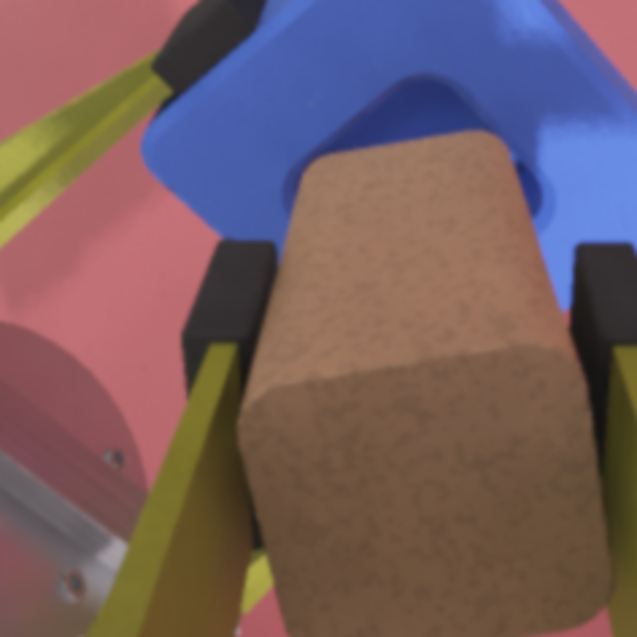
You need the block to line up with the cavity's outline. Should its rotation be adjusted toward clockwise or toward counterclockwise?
It should be adjusted toward counterclockwise.

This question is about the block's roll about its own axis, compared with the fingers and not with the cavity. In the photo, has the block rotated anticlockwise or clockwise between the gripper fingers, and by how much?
It has rotated 10° anticlockwise between the fingers.

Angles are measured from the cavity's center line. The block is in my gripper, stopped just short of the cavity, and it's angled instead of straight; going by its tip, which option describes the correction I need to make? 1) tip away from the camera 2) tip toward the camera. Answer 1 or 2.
2

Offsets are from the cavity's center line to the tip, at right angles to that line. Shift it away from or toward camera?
Away

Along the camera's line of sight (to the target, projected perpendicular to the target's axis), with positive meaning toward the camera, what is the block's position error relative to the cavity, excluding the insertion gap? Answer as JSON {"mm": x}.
{"mm": 2.0}

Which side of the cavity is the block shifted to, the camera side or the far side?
The camera side, 2.0 mm.
